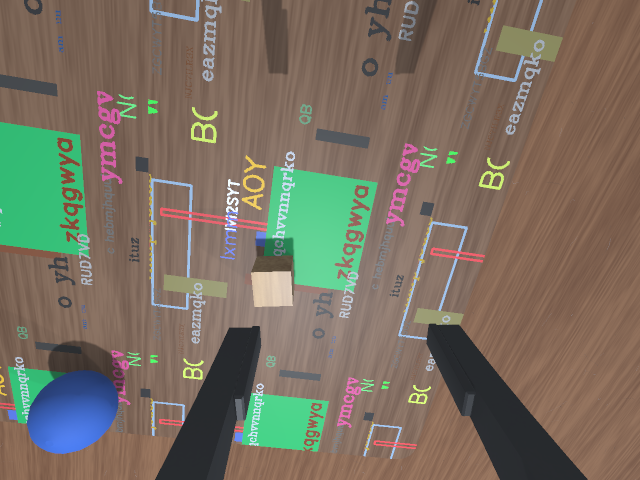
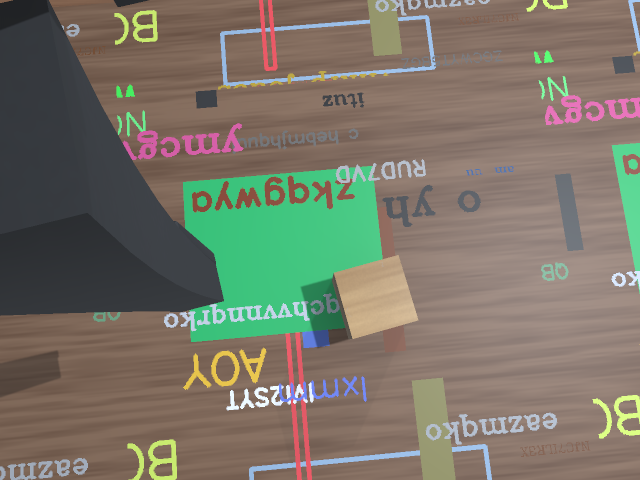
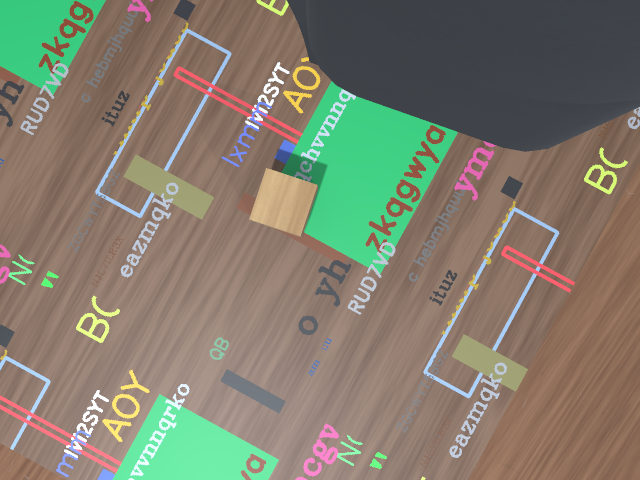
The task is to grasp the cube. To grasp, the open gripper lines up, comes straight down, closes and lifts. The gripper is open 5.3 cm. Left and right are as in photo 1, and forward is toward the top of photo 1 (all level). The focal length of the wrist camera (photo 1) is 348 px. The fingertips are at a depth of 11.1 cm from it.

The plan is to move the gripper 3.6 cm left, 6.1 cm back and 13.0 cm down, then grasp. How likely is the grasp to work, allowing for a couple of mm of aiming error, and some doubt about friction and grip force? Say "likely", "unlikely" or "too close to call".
too close to call
